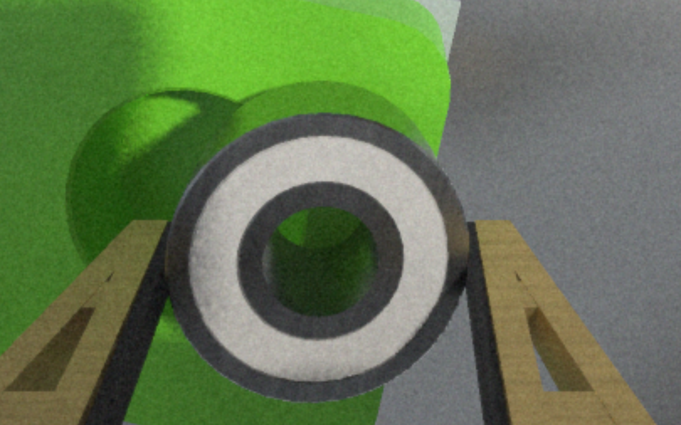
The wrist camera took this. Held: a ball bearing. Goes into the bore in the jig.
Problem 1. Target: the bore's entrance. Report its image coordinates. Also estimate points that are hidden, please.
[185, 208]
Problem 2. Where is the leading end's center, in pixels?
[318, 203]
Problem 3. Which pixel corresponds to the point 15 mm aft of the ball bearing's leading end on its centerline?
[321, 257]
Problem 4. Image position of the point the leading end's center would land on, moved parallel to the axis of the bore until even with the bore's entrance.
[323, 189]
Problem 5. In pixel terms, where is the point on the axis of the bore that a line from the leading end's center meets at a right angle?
[172, 222]
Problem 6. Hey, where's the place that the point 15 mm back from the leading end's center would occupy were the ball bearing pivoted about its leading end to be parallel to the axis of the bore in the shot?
[296, 258]
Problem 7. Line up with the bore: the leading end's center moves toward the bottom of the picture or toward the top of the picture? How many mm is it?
Down, 3.1 mm
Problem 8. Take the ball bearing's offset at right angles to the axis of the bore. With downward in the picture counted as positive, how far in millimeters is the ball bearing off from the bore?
-3.1 mm
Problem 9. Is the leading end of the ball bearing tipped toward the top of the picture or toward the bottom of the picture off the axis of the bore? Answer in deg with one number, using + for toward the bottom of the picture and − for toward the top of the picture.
0
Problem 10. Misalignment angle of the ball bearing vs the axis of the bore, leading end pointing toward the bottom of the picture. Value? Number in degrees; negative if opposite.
0
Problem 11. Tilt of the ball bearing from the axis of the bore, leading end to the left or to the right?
Left
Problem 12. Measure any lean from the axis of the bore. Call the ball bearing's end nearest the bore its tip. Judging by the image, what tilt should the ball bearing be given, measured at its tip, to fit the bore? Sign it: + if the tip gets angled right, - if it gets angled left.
10°
